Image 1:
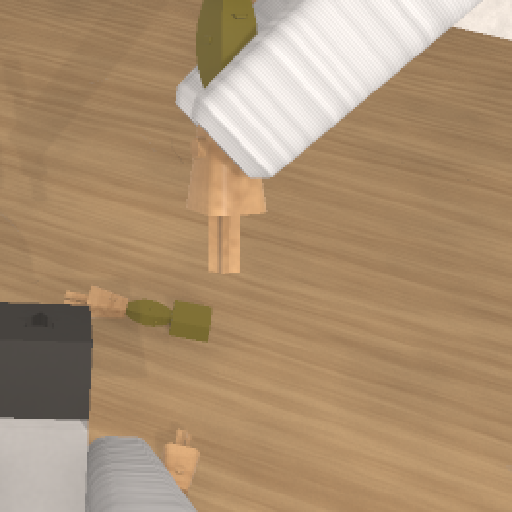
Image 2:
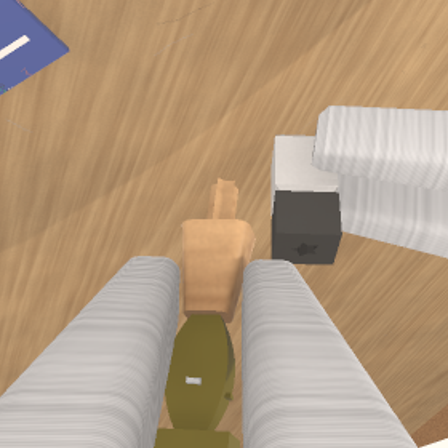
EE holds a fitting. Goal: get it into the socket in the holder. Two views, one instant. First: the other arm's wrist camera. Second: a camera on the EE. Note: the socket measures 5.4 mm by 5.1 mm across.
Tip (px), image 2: (225, 184)
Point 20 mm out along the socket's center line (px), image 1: (44, 145)
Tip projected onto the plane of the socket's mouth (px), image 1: (223, 285)
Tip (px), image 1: (225, 271)
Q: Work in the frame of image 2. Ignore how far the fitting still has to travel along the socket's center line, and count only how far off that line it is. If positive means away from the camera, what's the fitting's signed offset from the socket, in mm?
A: -25 mm
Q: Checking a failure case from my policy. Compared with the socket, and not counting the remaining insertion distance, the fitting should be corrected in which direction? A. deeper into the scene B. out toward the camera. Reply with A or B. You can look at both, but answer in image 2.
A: A
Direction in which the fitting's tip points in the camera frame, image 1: [0.03, 0.97, 0.22]
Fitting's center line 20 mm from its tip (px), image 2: (209, 306)
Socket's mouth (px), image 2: (305, 249)
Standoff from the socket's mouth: 2 mm
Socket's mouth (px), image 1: (39, 320)
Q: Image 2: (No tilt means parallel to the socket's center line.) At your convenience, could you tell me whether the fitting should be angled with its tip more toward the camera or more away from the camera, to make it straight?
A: Away
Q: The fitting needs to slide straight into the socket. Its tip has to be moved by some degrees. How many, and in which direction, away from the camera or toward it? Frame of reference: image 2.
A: 4.0 degrees, away from the camera.
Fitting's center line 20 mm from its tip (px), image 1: (225, 118)
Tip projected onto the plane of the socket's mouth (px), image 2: (225, 173)
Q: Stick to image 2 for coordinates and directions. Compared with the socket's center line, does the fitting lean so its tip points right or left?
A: Right
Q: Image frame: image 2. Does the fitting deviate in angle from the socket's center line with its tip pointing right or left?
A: Right
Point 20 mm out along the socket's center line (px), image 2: (309, 353)
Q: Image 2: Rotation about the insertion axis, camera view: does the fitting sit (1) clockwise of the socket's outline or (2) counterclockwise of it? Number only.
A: 2
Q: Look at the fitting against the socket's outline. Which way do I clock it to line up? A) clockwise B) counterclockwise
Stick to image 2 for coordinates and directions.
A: A
